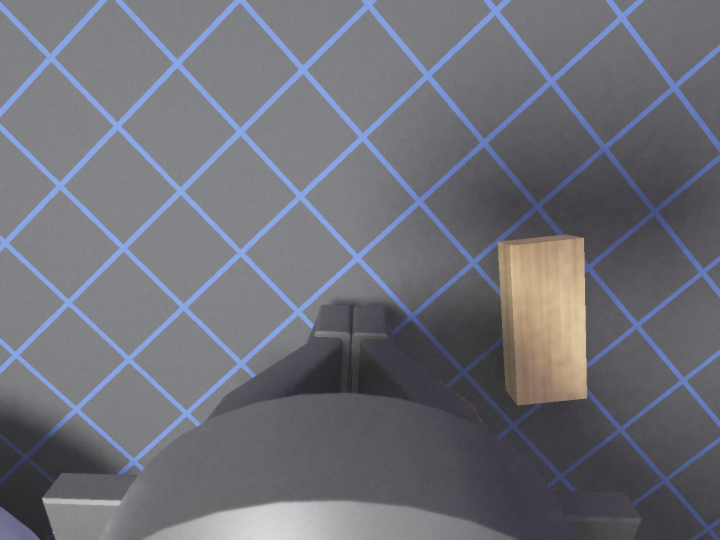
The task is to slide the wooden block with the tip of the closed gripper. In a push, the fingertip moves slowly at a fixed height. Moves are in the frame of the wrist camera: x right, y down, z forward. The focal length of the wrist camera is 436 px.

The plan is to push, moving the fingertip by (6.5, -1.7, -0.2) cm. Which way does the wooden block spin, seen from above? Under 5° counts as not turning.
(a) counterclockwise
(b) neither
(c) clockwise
c

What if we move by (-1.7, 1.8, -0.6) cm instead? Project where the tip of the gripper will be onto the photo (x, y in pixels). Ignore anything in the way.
(292, 402)

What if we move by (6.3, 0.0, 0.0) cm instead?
(552, 339)

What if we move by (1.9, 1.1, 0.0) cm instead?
(412, 375)
